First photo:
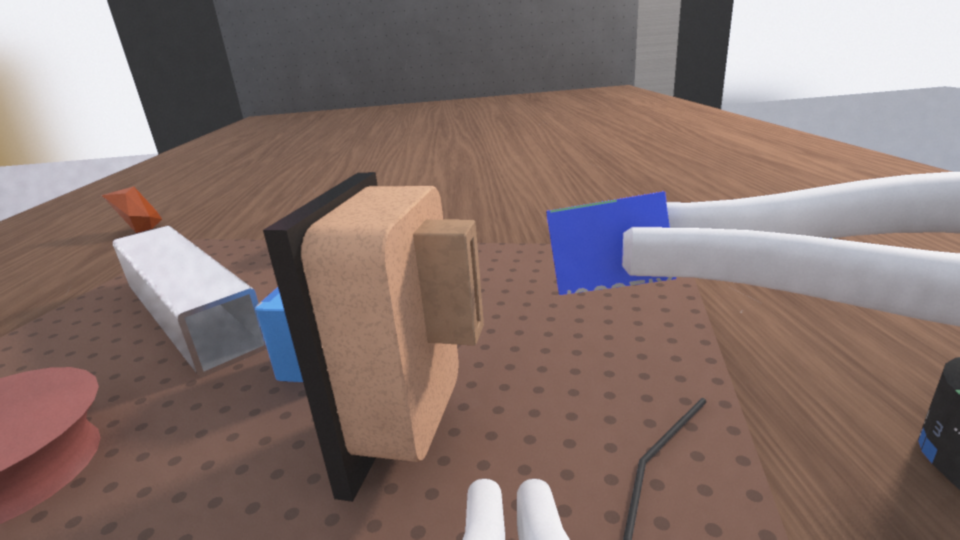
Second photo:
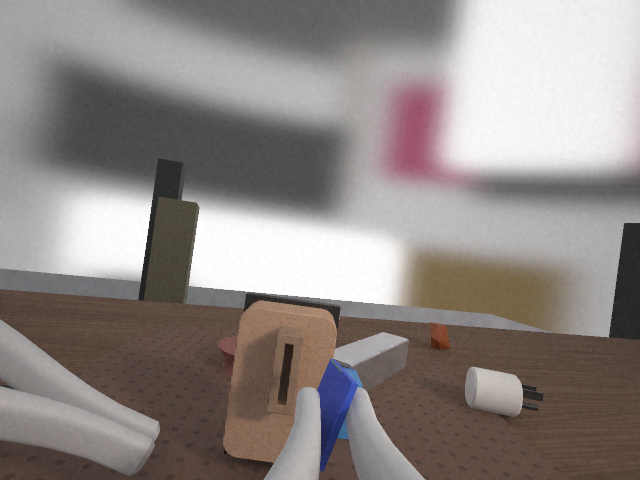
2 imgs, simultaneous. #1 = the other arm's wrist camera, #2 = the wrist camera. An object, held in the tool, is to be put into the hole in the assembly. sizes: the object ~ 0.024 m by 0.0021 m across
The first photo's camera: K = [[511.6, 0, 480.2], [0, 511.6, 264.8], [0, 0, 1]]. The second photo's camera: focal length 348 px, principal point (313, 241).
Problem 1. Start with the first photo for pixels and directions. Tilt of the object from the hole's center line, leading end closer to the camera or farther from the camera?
Closer
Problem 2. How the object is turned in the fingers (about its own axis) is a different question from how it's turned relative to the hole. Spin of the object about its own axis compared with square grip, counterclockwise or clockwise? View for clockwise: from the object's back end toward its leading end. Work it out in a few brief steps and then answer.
Across its leading end, its midline runs from (546, 211) to (558, 294)
Square in the fingers, that would run from (546, 215) to (558, 287)
So it's rolled about 24° clockwise
Answer: Clockwise
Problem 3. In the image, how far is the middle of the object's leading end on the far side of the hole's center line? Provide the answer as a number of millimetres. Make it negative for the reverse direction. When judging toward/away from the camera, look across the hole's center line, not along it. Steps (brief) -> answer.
The first photo: leading end at (552, 253), hole at (475, 283)
The second photo: leading end at (319, 390), hole at (285, 374)
Let g be the gap along the axis, d the offset away from the first photo's camera, and s the offset downward in the first photo
s ≈ -9.0 mm
In the first photo it looks 21.4 mm out along the axis: 0.97 g + 0.23 d + 0.01 s = 21.4
In the second photo it looks 13.4 mm across the axis (right is positive): 0.93 d - 0.36 s = 13.4
Solving: g = 19.6 mm, d = 10.9 mm
Answer: 10.9
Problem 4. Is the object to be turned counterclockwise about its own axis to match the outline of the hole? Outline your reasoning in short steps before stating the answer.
Across its leading end, its midline runs from (546, 211) to (558, 294)
Matched to the hole, that would run from (545, 213) to (558, 290)
So it's rolled about 17° clockwise
Answer: Yes
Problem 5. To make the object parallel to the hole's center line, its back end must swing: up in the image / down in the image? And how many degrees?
10° down
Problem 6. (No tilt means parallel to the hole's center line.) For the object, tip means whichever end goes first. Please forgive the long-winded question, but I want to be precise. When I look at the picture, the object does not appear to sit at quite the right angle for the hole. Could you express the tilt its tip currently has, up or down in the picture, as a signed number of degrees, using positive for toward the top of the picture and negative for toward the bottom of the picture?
-10°
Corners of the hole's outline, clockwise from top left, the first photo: (473, 237), (480, 321), (477, 327), (470, 242)
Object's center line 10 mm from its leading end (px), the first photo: (588, 247)
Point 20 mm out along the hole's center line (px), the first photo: (550, 286)
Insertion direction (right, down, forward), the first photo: [-0.97, -0.02, 0.22]
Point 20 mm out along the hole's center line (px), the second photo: (280, 395)
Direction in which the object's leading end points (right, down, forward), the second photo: [-0.14, 0.12, 0.98]
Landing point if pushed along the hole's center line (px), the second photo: (318, 371)
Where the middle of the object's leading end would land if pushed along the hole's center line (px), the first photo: (485, 251)
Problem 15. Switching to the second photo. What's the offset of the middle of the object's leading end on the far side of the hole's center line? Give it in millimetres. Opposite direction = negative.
-2.8
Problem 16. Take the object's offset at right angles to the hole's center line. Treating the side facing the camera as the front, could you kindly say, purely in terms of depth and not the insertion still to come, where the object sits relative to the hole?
In front of it
